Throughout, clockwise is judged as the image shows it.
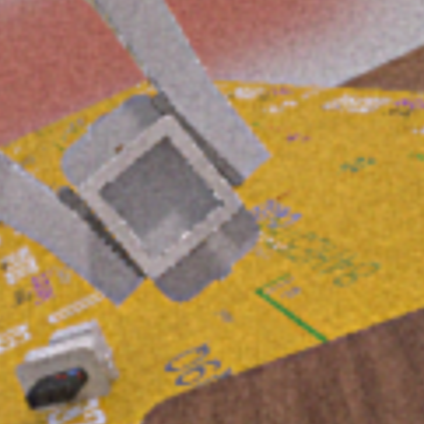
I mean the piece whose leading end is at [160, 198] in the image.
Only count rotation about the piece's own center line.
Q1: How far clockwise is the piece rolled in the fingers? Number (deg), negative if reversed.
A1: 5

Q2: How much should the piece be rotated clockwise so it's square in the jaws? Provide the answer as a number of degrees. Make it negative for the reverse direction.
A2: -5
